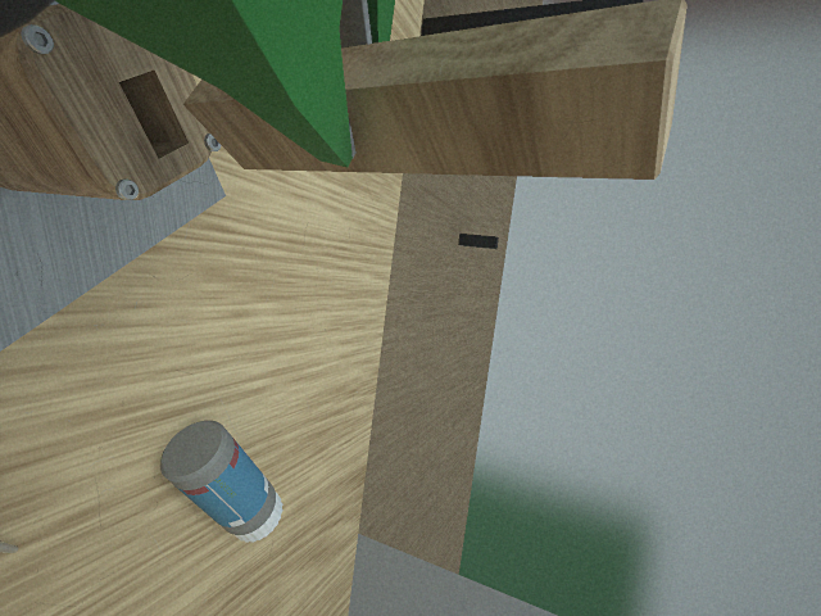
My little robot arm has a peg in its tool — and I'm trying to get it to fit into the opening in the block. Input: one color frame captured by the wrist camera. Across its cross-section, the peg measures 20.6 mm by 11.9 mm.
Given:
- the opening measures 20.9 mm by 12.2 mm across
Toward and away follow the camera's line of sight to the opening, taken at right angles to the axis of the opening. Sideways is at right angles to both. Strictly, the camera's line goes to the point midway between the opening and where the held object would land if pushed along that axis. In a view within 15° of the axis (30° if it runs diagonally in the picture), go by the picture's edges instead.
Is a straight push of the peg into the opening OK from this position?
Not yet. Tilt the peg's tail end 6.3 degrees to the far side, pivoting on its leading end. Twist it 23.2 degrees clockwise, as seen from its tail end. Move the peg 0.20 cm toward the top of the picture and 0.60 cm to the far side. Then slide it straight in.
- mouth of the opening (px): (156, 115)
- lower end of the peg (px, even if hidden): (226, 121)
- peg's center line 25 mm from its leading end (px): (298, 117)
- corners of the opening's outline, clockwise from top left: (118, 82), (154, 69), (188, 143), (158, 158)
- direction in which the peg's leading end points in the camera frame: [-0.85, -0.17, 0.49]
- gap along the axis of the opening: 3.29 cm
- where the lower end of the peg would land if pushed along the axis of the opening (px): (139, 123)
